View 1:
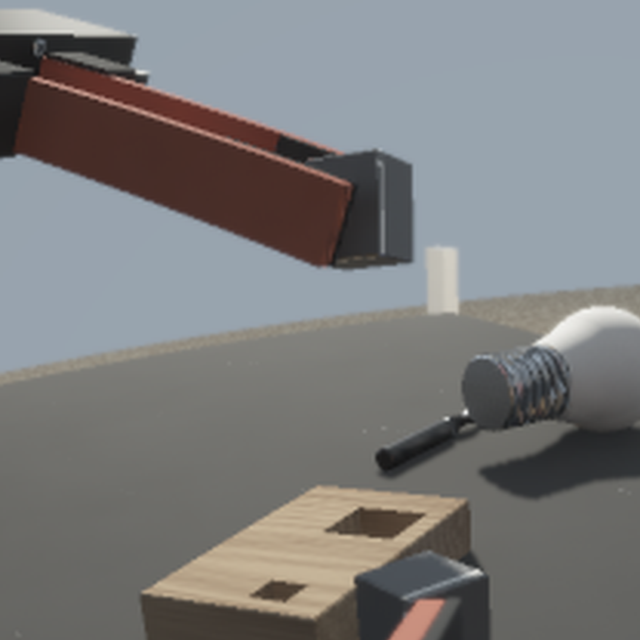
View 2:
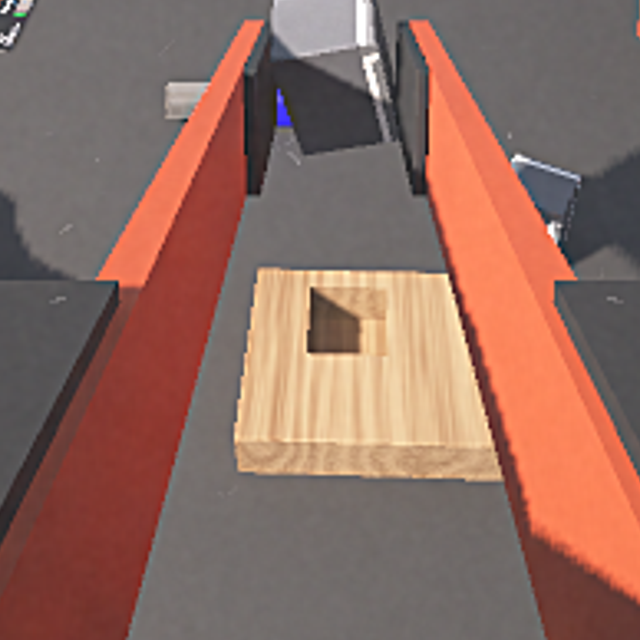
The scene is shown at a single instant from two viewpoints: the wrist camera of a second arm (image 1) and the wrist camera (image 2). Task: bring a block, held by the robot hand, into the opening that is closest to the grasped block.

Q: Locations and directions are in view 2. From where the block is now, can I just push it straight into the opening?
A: Not yet. Swing the block's upper end 13° right and 5° away from the camera, pivoting on its lower end. Then guide it straight in.
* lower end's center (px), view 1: [360, 263]
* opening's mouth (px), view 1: [375, 522]
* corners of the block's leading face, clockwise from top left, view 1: [308, 263], [377, 255], [411, 263], [345, 270]
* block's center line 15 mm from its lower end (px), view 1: [359, 198]
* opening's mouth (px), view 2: [348, 319]
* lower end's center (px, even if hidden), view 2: [350, 115]
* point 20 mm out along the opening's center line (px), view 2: [349, 262]
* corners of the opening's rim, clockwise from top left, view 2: [310, 286], [387, 288], [389, 355], [305, 353]
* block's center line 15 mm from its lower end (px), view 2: [332, 56]
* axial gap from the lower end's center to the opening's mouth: 62 mm
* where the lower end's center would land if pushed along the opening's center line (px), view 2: [348, 319]
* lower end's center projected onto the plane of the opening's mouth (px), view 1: [375, 522]
